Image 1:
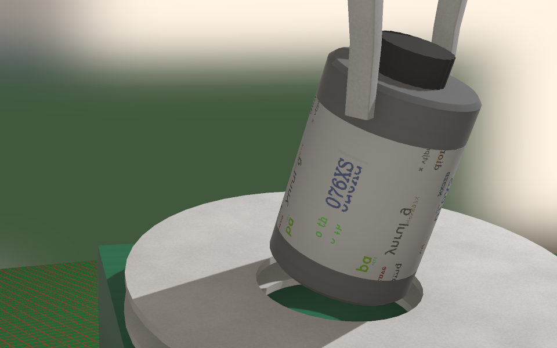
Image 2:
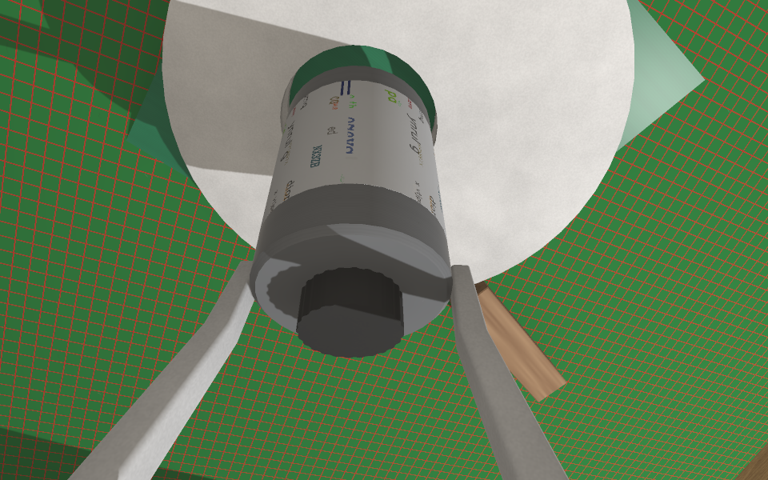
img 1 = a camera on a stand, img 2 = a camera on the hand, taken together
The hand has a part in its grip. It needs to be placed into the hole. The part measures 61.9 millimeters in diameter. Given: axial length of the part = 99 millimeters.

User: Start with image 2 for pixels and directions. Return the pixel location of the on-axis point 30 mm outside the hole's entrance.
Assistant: (351, 158)
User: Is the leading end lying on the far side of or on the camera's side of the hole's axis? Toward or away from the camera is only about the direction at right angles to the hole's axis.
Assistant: Camera's side
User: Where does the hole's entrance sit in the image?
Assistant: (358, 128)
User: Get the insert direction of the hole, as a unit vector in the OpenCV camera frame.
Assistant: [0.05, -0.60, 0.80]
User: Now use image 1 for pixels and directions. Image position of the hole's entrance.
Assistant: (339, 281)
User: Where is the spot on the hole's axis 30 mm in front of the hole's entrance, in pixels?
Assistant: (346, 215)
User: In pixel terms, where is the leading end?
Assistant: (338, 266)
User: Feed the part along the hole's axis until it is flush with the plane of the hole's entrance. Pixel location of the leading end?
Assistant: (337, 279)
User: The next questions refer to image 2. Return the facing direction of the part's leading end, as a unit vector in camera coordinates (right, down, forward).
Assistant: [-0.01, -0.75, 0.66]
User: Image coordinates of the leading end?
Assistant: (358, 131)
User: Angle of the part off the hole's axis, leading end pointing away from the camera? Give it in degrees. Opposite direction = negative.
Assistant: -10.7
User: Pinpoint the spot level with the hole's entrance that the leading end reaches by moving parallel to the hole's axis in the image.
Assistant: (359, 125)
